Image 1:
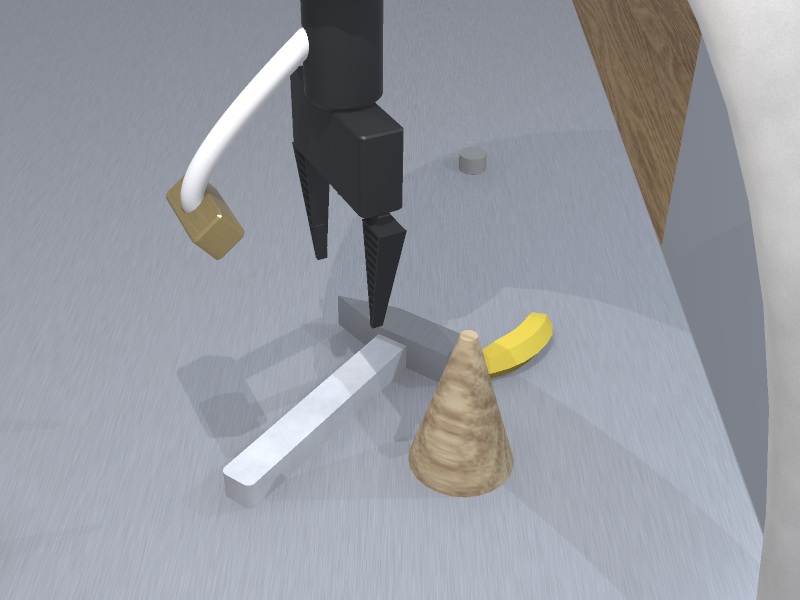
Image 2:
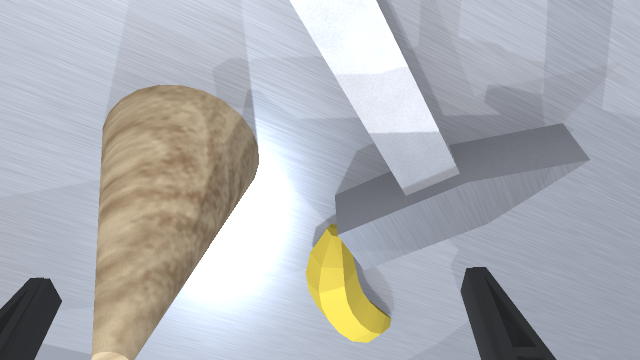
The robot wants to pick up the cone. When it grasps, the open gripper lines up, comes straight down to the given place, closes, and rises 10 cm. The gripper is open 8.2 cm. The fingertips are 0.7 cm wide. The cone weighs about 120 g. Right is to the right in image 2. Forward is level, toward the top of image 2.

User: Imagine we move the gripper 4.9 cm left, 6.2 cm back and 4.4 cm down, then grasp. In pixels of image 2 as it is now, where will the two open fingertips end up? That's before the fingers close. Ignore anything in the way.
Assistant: [25, 304] and [260, 298]

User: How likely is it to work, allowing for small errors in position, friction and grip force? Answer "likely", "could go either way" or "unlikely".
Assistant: likely

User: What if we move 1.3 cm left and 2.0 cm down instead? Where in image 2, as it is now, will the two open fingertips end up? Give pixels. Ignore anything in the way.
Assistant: [34, 221] and [386, 213]

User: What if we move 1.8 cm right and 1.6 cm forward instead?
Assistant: [126, 231] and [575, 220]

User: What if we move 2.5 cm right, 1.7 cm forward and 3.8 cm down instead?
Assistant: [199, 115] and [538, 107]

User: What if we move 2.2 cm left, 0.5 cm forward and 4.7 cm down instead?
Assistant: [38, 139] and [342, 132]
